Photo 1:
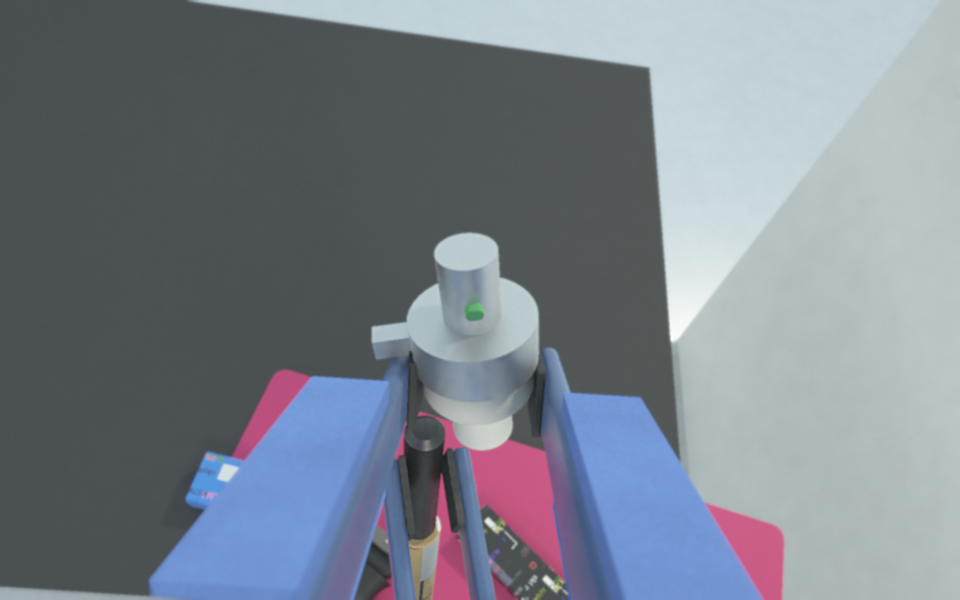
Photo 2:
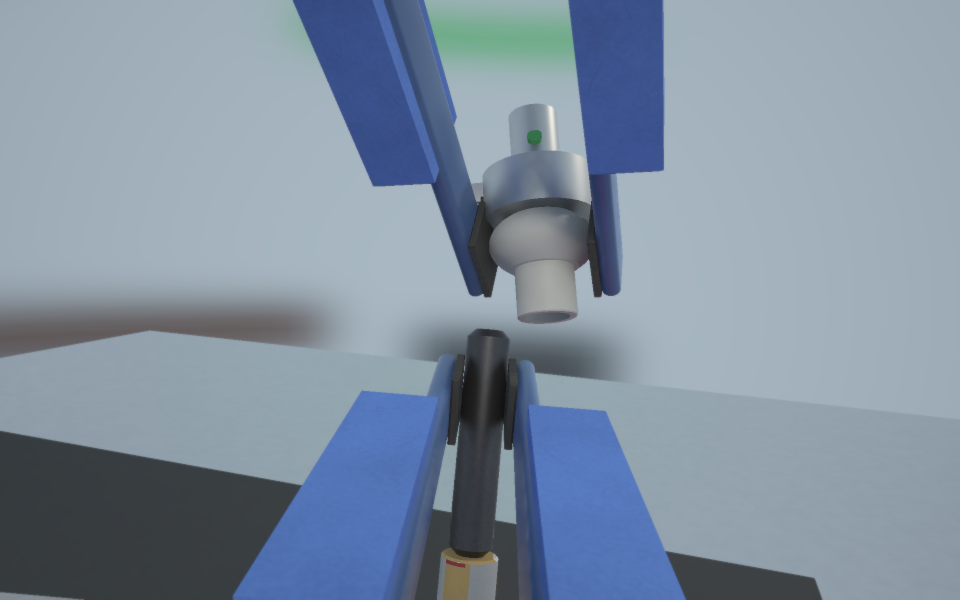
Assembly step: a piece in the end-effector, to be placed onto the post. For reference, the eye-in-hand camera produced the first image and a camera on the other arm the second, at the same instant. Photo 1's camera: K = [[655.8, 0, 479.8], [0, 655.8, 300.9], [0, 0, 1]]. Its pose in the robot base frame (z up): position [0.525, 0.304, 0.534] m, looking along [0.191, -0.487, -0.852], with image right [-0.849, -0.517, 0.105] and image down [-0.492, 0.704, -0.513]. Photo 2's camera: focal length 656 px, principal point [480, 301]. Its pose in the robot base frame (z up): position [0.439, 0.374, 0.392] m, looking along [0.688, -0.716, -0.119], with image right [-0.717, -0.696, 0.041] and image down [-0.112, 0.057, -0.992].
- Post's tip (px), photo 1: [425, 428]
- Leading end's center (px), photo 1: [483, 426]
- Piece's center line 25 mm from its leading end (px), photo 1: [476, 360]
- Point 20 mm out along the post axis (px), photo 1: [428, 383]
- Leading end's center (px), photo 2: [547, 317]
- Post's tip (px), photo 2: [489, 330]
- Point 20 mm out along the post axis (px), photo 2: [496, 255]
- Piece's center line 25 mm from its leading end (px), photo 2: [540, 226]
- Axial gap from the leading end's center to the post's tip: 4 mm
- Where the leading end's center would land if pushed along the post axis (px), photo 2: [546, 333]
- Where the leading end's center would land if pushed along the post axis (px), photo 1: [481, 435]

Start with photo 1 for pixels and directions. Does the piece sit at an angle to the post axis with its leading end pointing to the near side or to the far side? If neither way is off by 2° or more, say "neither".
Near side

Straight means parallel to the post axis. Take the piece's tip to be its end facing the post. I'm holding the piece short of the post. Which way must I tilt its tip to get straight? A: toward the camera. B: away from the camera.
B

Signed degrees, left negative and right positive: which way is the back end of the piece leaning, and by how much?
-10°

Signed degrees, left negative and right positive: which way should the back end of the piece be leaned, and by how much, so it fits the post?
+10°

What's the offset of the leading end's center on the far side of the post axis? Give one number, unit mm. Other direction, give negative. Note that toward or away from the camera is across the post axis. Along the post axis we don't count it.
0

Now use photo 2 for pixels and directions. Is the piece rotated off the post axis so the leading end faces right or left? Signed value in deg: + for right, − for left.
8

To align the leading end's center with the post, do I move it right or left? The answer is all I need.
Left

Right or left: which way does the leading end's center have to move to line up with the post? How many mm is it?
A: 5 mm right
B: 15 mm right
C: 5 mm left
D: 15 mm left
D
